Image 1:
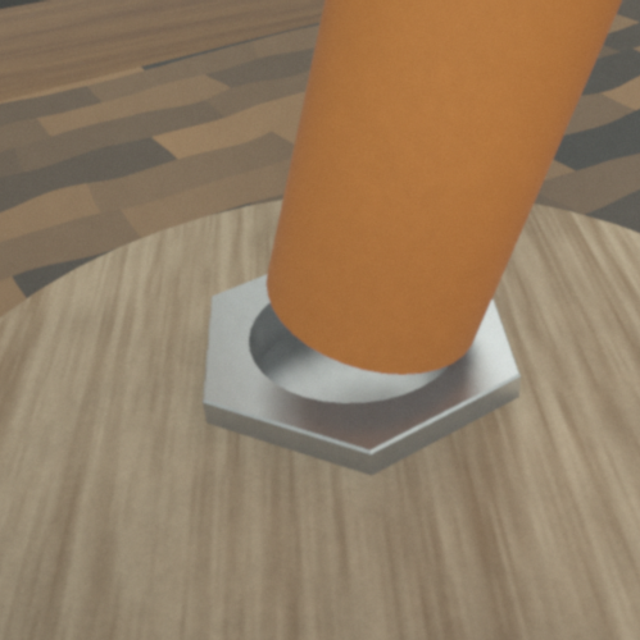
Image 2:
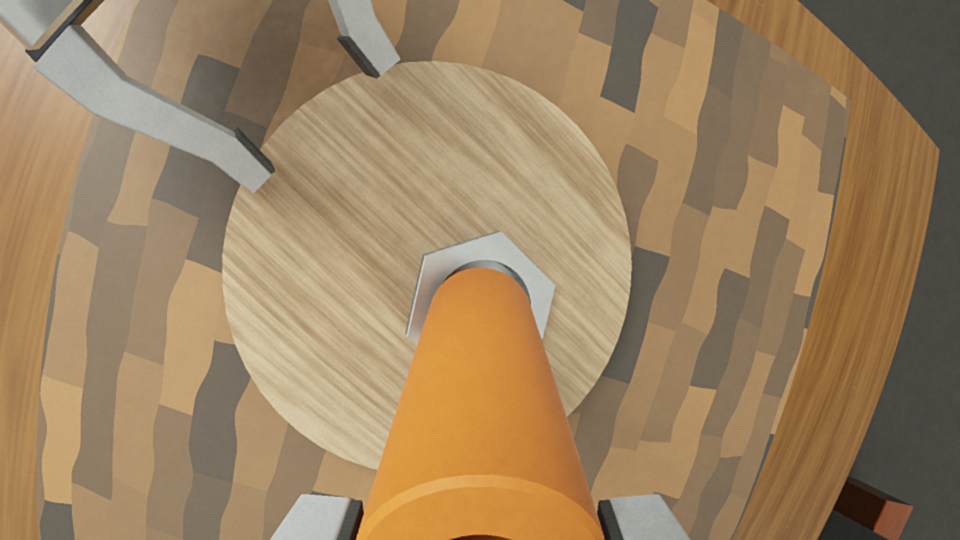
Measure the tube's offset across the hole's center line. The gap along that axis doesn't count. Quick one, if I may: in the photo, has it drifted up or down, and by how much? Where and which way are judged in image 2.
Down, 1.6 mm

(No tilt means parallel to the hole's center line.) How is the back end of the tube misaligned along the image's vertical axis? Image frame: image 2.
Tilted down

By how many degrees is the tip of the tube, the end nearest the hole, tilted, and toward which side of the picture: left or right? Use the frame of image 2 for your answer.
14.4° to the right

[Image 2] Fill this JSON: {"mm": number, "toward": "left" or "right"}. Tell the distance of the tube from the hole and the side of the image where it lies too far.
{"mm": 3.5, "toward": "left"}
